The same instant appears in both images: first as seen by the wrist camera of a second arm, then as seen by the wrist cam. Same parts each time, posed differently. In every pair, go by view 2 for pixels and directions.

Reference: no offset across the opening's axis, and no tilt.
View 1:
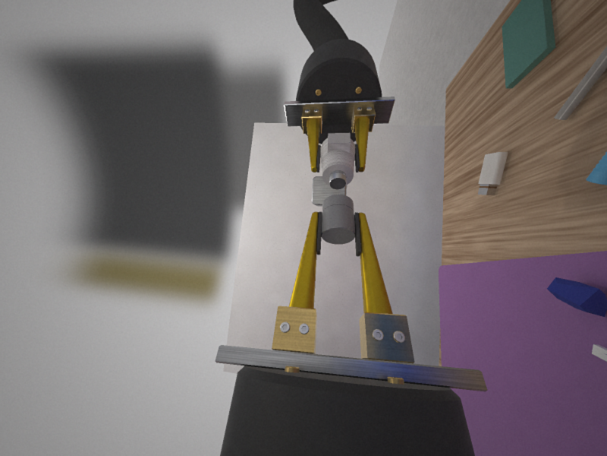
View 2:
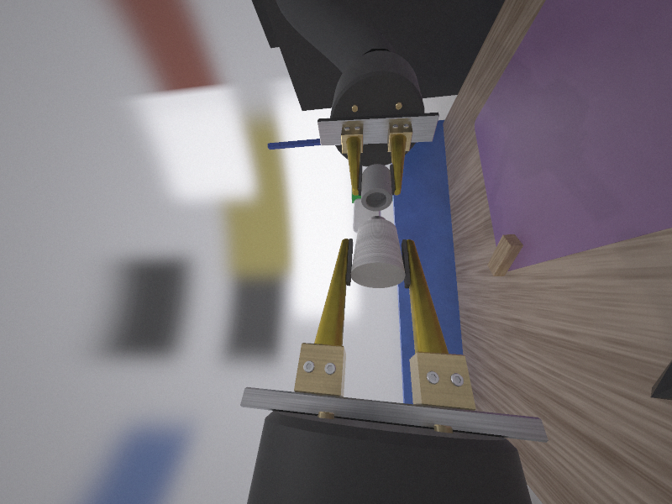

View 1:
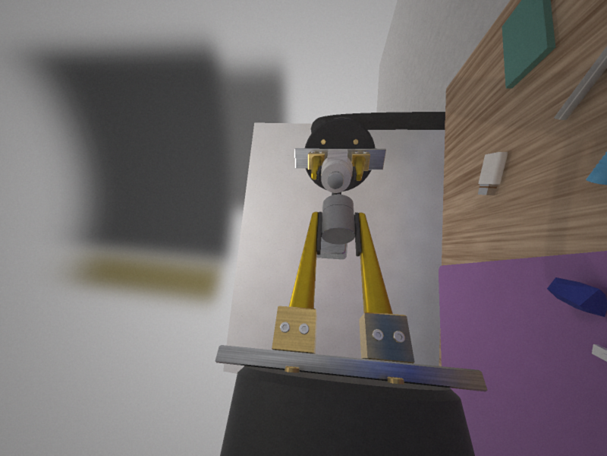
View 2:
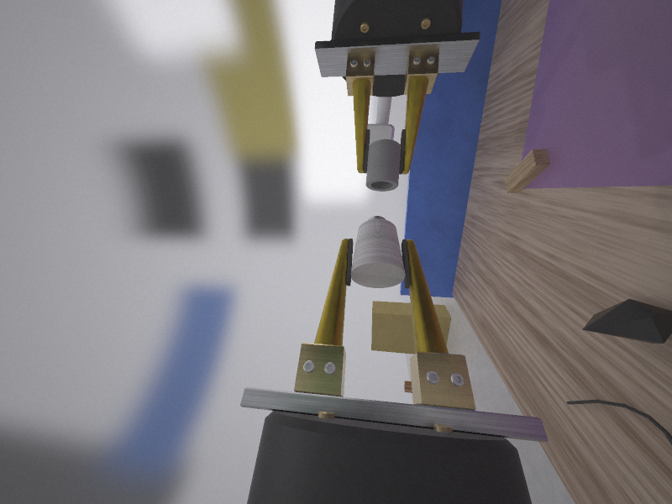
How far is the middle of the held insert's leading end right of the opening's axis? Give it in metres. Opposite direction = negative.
-0.001
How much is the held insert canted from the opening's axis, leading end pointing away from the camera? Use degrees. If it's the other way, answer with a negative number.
+28.7
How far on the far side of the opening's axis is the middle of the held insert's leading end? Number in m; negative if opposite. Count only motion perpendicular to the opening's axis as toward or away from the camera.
-0.003
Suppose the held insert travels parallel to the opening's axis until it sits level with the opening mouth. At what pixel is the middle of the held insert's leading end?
(379, 183)
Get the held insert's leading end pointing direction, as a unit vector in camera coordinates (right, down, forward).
[0.09, -0.83, 0.55]

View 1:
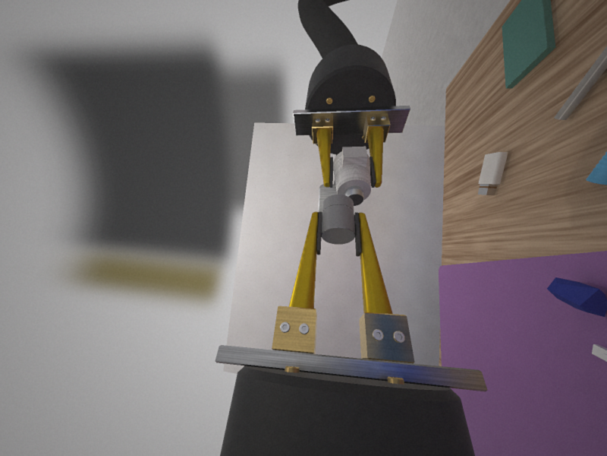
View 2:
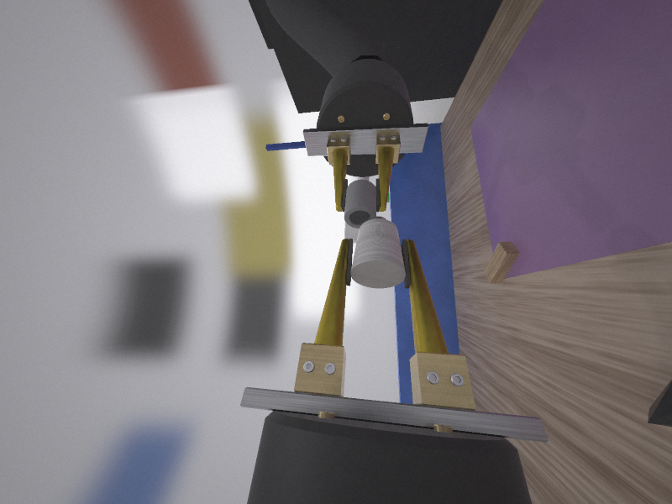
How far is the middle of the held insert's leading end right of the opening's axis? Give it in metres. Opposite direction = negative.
+0.011
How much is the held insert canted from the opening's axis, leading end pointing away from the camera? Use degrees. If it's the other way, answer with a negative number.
+2.4
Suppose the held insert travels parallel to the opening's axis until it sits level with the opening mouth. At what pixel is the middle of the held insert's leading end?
(378, 218)
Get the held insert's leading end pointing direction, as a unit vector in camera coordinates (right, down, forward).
[0.12, -0.81, 0.58]

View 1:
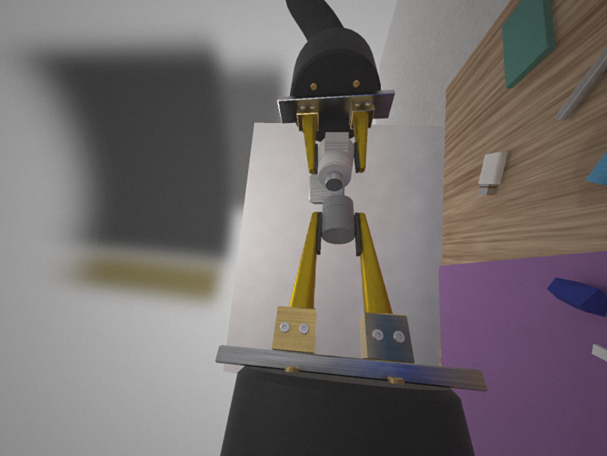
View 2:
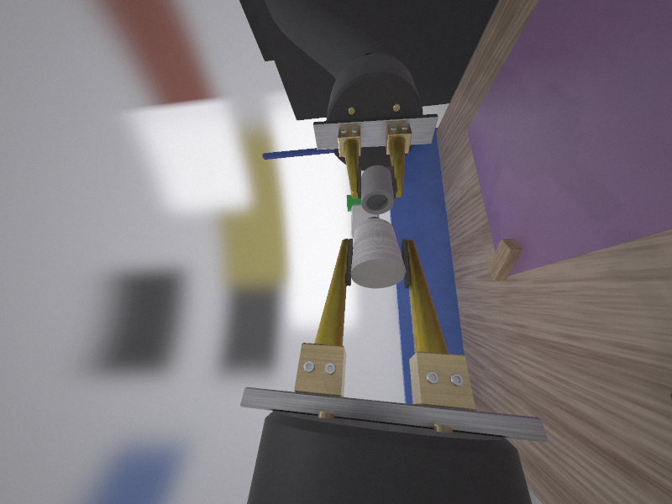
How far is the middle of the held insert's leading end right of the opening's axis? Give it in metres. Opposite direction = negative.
-0.003
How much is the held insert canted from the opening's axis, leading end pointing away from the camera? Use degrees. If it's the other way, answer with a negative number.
+2.2
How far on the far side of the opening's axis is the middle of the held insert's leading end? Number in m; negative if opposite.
+0.006
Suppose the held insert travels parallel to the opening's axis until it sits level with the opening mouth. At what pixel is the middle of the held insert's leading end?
(372, 211)
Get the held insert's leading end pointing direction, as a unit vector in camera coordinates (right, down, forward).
[0.03, -0.78, 0.62]
